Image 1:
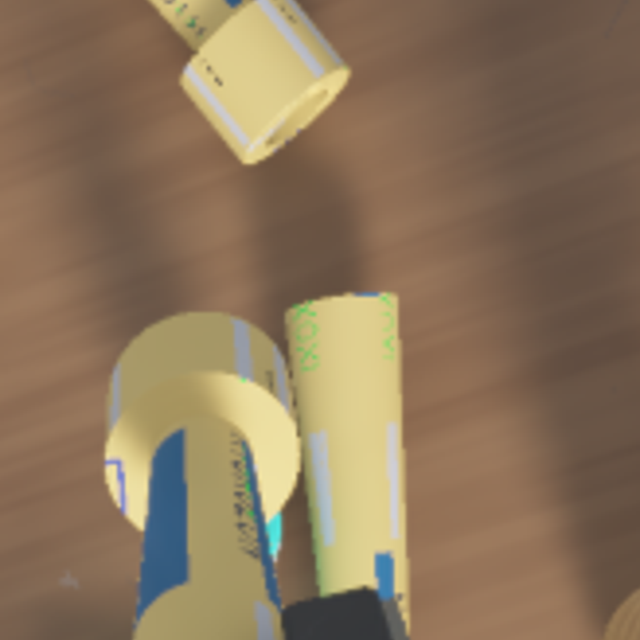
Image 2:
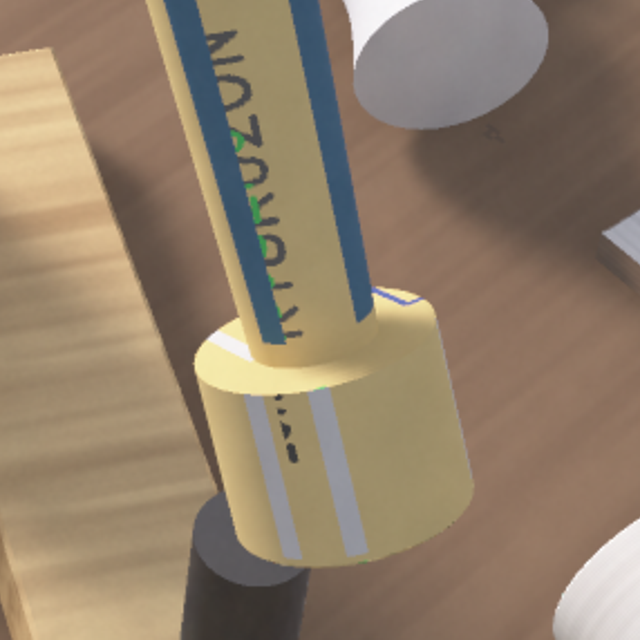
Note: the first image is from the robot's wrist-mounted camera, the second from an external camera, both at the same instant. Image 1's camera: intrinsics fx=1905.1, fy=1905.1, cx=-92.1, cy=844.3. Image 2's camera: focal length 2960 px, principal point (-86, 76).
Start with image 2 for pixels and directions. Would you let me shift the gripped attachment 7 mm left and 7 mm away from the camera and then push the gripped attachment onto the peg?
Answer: Not yet. Swing the gripped attachment's rear end 20.7° right and 25.6° towards the camera, pivoting on its leading end. Then make that move, and push it straight on.
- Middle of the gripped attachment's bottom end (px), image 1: (198, 396)
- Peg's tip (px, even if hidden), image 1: (219, 506)
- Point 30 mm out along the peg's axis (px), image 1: (214, 483)
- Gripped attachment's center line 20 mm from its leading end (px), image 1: (203, 489)
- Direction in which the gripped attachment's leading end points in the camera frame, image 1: [0.10, -0.62, 0.78]
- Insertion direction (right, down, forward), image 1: [0.17, -0.10, 0.98]
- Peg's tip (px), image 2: (253, 535)
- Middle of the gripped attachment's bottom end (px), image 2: (354, 509)
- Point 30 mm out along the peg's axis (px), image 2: (288, 301)
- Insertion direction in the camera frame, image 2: [0.00, 0.70, 0.72]
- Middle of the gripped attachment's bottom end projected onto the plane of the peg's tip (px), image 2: (333, 621)
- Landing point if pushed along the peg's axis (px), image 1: (202, 414)
